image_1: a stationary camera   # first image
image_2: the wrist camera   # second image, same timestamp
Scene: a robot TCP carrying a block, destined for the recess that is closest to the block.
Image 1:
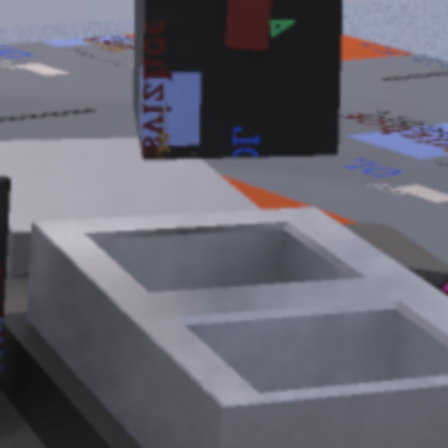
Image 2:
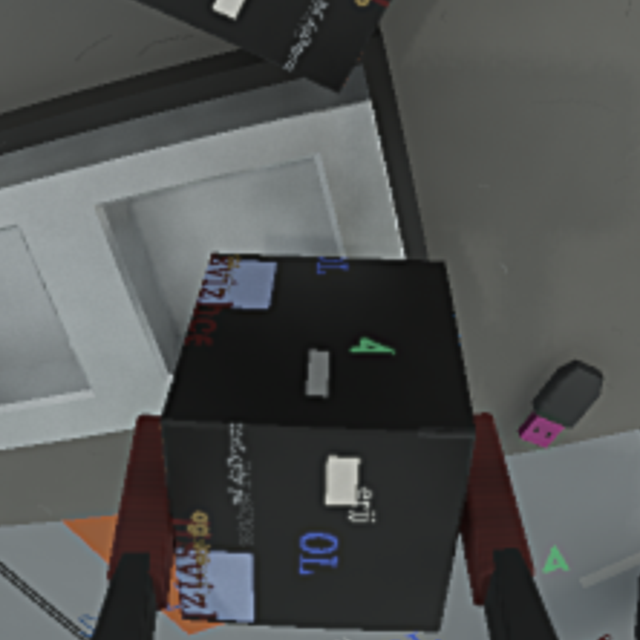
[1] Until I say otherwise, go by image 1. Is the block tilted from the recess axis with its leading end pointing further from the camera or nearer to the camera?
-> further

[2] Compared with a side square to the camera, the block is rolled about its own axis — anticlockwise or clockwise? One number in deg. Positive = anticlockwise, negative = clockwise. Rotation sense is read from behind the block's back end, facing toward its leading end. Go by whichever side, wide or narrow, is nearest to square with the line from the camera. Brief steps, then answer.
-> Across its leading end, its midline runs from x=140, y=134 to x=323, y=130
Square to the camera, that would run from x=140, y=131 to x=324, y=132
So it's rolled about 5° anticlockwise
Answer: +5

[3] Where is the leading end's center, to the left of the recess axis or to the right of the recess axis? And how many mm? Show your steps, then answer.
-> Leading end at x=233, y=132, recess at x=222, y=254
Gap along the axis ≈ 27.0 mm
Pushed straight in, it lands at x=226, y=232
Its miss has a component of 2.6 px to the right
Scale that way ≈ 3.96 px/mm
Offset = 2.6 / 3.96 = 0.7 mm
Answer: right, 0.7 mm

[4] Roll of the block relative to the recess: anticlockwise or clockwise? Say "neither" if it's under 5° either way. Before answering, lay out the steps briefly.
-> Across its leading end, its midline runs from x=140, y=134 to x=323, y=130
Matched to the recess, that would run from x=144, y=140 to x=318, y=124
So it's rolled about 14° clockwise
Answer: clockwise

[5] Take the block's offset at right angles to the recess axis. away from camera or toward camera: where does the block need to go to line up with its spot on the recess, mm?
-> toward camera, 21.6 mm

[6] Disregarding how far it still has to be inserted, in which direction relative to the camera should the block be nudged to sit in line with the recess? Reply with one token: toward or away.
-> toward
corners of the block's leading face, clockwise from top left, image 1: x=135, y=109, x=313, y=106, x=335, y=155, x=144, y=160
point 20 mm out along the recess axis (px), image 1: x=227, y=177
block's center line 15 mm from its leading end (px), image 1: x=234, y=76
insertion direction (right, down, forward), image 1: [-0.08, 0.99, 0.12]
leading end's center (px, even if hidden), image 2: x=325, y=353
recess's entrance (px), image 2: x=235, y=278
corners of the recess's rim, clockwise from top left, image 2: x=101, y=209, x=314, y=159, x=360, y=341, x=168, y=378
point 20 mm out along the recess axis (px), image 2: x=230, y=323
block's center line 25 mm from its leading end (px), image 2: x=321, y=422
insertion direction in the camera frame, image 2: [0.02, -0.51, 0.86]
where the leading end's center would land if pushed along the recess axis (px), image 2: x=322, y=288

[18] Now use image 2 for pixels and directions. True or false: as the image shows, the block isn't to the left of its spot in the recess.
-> True

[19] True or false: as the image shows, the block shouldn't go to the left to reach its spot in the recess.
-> False
